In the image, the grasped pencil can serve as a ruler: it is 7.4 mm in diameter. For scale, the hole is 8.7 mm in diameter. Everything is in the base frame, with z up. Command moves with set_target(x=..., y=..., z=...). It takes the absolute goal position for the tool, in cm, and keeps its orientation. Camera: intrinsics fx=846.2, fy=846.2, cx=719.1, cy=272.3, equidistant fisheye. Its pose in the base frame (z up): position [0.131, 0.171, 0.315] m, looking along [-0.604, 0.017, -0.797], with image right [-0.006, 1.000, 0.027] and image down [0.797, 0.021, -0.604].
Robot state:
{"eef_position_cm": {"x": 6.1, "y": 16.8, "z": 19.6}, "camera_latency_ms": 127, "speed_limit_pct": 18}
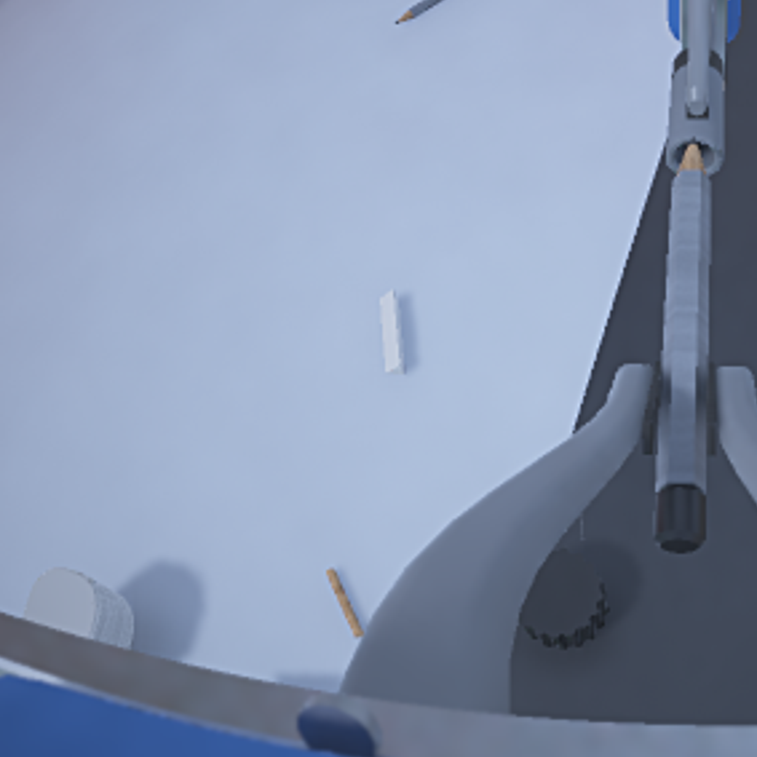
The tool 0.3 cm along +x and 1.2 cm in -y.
set_target(x=6.4, y=15.6, z=19.6)
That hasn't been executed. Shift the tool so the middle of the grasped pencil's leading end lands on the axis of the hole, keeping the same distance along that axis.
set_target(x=6.2, y=16.8, z=18.6)
